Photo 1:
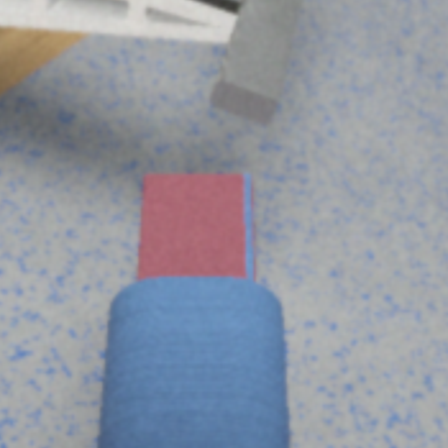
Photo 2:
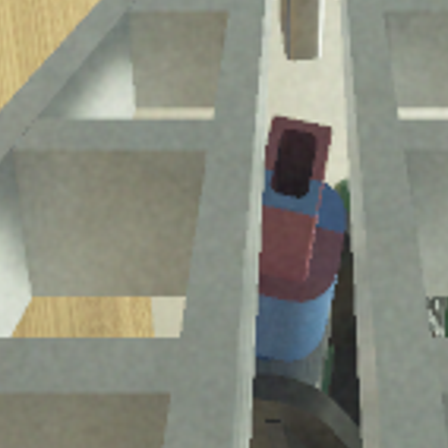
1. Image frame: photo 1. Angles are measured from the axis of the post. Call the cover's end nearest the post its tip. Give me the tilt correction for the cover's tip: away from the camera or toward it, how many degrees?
Away from the camera, 3°
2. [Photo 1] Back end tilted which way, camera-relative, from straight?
Away from the camera.
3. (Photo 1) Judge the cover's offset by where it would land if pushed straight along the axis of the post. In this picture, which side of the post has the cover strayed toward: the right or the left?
It has strayed toward the left.
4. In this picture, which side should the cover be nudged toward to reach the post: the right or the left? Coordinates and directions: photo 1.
It should be nudged toward the right.
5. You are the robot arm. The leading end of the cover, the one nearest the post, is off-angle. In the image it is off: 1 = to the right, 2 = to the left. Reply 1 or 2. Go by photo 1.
2
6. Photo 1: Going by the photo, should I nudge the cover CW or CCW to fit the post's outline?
Nudge it 18° CW.
